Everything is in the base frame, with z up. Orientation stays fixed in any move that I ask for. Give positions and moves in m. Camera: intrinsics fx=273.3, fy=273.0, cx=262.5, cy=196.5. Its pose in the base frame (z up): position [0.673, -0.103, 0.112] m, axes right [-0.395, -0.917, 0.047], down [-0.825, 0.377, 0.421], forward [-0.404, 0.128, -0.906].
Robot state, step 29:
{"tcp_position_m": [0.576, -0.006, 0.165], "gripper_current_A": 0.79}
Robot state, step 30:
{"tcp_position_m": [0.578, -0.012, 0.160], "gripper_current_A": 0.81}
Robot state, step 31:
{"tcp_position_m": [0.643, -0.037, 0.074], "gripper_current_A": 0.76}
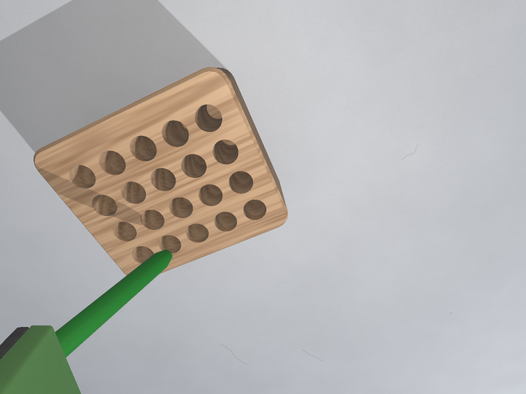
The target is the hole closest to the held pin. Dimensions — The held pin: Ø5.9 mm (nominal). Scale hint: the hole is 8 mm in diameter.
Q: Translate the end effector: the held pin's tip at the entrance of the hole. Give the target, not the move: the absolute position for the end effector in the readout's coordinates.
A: [0.642, -0.034, 0.065]

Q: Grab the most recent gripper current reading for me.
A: 0.76 A
